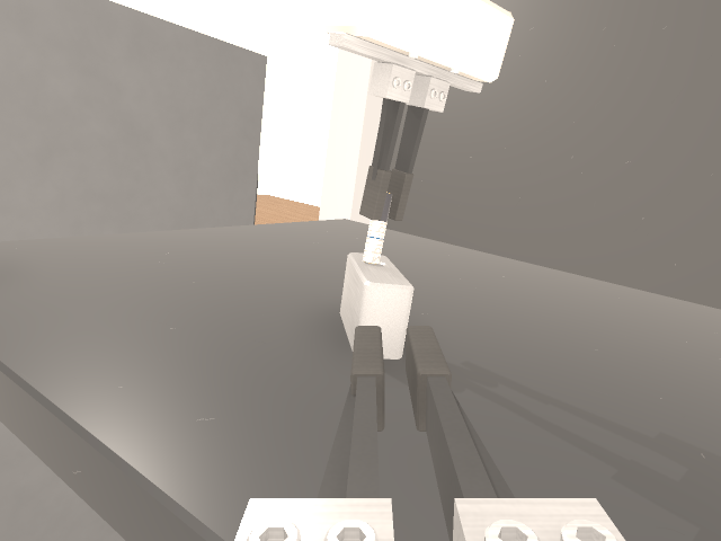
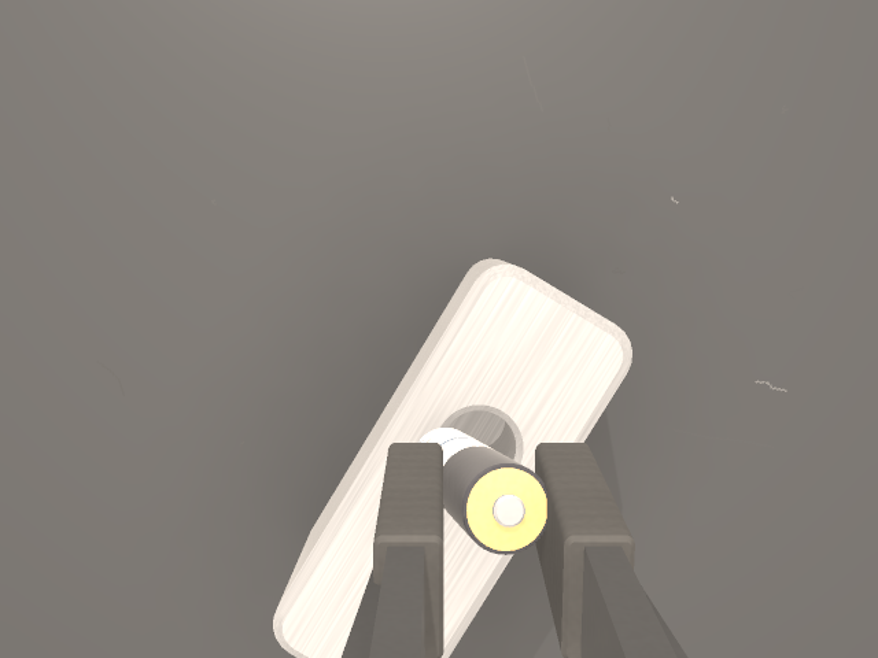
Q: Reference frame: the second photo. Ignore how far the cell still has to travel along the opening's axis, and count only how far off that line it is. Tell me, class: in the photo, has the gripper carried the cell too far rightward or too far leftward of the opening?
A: It has carried it too far leftward.
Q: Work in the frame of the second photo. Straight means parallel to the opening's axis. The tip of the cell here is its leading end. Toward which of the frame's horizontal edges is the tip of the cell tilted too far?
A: Toward the bottom edge
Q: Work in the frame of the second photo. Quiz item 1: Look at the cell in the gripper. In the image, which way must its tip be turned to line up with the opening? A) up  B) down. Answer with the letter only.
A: A
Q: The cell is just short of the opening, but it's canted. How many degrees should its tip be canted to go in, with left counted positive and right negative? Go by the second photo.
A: -9°
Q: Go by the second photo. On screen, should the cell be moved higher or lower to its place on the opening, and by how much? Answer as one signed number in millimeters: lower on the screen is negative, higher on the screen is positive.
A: +2 mm
